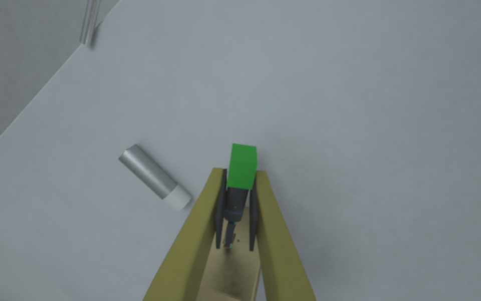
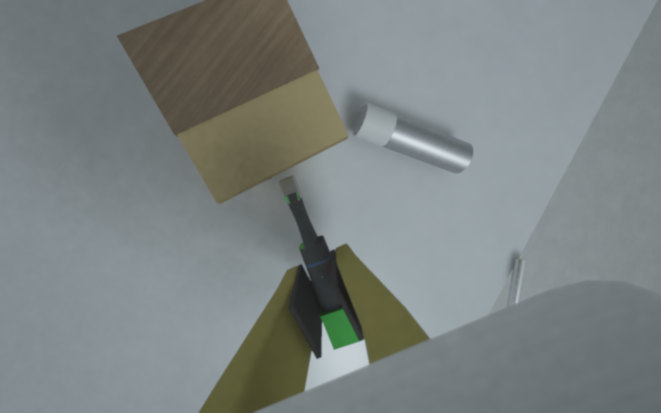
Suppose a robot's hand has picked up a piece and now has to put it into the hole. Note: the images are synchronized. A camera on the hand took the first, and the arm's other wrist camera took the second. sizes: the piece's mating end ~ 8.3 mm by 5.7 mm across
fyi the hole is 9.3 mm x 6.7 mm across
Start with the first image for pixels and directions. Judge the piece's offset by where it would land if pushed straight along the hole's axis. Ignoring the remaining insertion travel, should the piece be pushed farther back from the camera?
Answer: Yes.

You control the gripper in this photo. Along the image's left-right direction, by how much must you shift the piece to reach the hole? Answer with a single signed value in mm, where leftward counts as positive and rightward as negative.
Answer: -1.0 mm

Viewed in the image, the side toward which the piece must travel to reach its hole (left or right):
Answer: Right

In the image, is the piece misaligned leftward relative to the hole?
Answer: Yes

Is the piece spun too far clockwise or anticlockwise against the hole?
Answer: anticlockwise

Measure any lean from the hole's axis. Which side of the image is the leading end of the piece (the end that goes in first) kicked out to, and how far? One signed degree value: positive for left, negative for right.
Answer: 6.5°

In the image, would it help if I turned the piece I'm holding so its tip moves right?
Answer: Yes

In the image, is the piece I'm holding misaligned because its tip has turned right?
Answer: No
